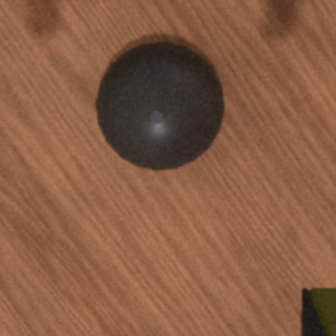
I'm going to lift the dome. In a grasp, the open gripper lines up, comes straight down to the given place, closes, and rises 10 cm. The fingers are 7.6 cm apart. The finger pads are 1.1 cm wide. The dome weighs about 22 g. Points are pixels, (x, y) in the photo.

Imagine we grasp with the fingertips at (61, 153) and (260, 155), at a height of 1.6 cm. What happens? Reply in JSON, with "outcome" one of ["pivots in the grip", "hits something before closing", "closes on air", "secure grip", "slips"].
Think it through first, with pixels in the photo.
Way in: clear.
The fingers overlap it by 0.7 cm from their tips.
They meet a corner or a slope.
That's too steep for friction to hold.
Answer: {"outcome": "slips"}
